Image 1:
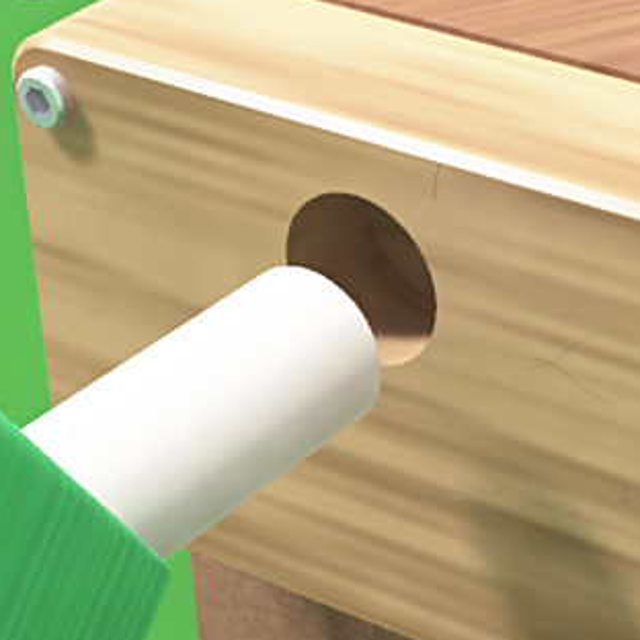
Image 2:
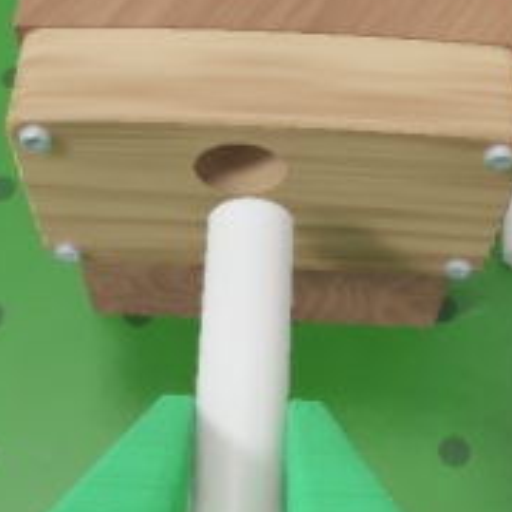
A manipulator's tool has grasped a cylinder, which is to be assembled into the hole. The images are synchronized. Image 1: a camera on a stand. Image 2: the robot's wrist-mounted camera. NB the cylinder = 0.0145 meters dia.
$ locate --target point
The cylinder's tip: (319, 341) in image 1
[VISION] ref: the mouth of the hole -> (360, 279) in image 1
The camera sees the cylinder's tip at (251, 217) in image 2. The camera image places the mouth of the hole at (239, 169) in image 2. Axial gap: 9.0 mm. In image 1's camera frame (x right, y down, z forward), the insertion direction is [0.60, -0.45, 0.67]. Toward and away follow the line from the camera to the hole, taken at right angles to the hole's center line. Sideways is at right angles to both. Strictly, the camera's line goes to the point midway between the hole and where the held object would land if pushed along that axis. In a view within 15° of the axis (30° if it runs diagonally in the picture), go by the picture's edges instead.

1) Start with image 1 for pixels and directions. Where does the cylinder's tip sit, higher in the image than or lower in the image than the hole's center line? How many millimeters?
2 mm lower

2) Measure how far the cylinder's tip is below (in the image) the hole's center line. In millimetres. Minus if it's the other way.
+2

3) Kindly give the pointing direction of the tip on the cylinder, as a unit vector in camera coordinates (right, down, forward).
[0.60, -0.45, 0.67]

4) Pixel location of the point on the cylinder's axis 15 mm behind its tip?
(205, 419)

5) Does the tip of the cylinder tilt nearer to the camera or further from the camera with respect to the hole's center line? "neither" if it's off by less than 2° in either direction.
neither

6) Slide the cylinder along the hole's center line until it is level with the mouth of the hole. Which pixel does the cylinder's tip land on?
(383, 298)

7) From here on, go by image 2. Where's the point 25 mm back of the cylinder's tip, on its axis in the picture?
(244, 349)

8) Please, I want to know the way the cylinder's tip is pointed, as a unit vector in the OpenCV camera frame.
[0.04, -0.93, 0.36]

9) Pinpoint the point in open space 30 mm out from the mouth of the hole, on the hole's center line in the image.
(230, 323)

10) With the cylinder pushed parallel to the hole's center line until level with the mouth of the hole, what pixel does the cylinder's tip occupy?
(253, 173)

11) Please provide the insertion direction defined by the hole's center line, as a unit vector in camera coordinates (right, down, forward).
[0.04, -0.93, 0.36]

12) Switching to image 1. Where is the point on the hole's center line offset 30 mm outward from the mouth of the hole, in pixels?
(132, 432)

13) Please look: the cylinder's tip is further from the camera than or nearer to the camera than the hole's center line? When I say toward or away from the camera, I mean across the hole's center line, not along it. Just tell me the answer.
nearer

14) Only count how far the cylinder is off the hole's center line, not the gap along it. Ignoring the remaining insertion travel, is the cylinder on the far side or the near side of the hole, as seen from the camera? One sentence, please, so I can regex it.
It is on the near side.

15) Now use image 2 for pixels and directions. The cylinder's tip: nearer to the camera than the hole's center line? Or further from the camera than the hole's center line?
further

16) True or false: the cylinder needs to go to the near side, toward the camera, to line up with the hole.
True
